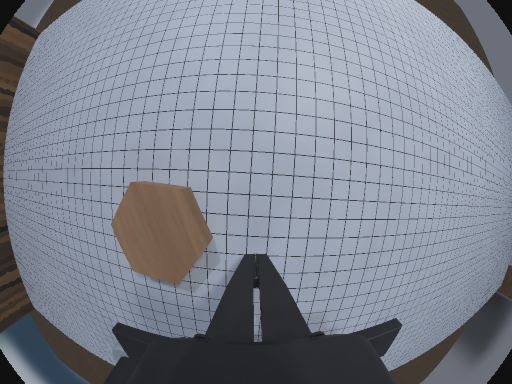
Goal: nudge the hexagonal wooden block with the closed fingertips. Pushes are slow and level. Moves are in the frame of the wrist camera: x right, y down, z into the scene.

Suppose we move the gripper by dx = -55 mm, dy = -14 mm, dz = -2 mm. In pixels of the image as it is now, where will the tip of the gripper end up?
(185, 238)

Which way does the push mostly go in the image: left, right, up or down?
left

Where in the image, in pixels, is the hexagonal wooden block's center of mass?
(158, 231)

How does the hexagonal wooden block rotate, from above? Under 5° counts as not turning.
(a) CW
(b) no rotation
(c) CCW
b
